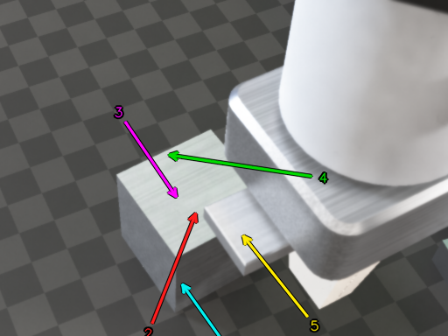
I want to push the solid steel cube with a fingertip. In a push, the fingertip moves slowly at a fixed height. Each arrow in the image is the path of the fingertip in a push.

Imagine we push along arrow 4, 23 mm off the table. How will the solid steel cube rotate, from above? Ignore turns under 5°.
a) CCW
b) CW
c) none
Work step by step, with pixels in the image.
The push goes from [311, 176] to [169, 155].
In the image, it goes mostly left.
The center of mass is at [192, 221]. Projected to the push's height, it's at [193, 217].
The push's line passes above the center of mass.
Pushing left, above the center of mass, turns it counterclockwise.
Answer: a
